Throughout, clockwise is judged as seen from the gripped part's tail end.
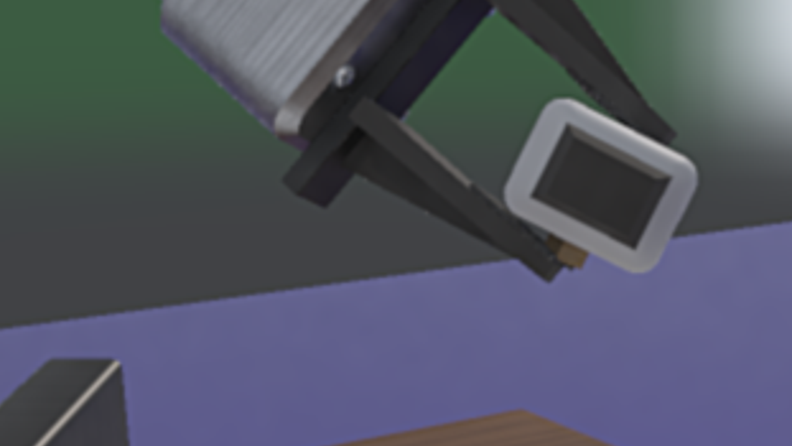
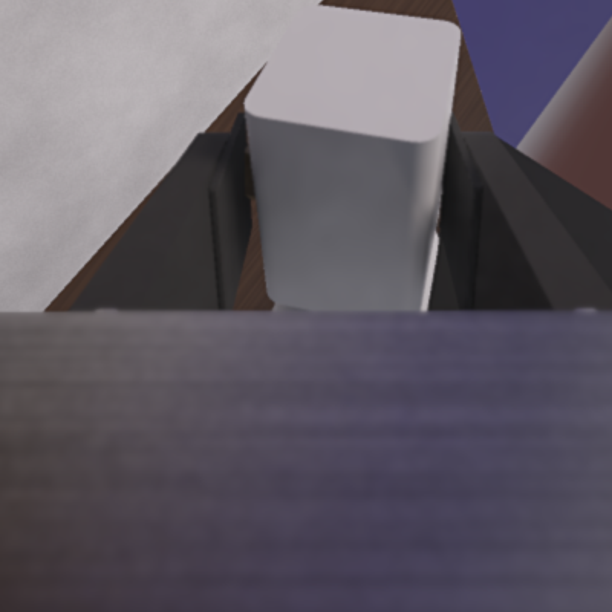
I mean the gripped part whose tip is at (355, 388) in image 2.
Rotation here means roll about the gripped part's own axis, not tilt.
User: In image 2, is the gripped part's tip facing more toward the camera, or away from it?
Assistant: away

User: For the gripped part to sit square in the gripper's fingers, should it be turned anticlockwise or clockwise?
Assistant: anticlockwise
